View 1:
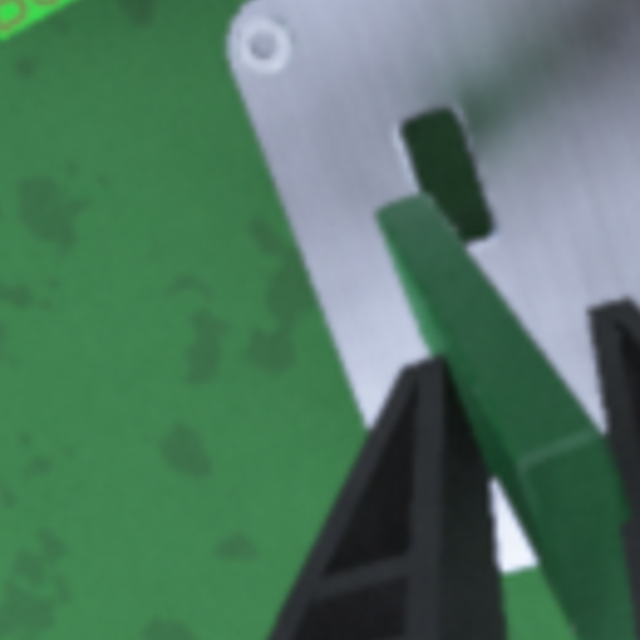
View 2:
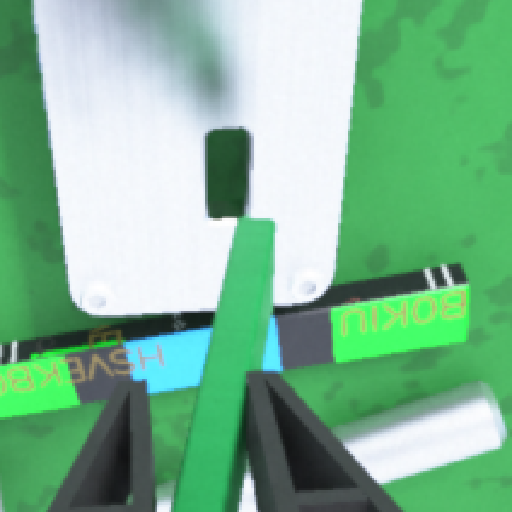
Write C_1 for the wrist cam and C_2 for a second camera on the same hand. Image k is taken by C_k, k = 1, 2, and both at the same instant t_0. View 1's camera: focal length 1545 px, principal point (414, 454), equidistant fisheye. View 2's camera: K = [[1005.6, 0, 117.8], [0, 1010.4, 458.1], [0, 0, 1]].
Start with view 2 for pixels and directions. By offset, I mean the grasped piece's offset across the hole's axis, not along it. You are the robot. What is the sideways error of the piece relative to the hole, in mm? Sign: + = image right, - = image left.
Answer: +2.1 mm

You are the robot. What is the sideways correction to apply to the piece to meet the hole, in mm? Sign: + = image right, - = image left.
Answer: -2.1 mm

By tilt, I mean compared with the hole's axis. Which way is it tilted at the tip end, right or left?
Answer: right

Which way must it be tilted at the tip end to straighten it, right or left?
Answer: left

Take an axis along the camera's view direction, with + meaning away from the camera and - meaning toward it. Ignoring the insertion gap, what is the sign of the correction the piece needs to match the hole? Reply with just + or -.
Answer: +

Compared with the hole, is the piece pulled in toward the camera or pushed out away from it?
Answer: Pulled in
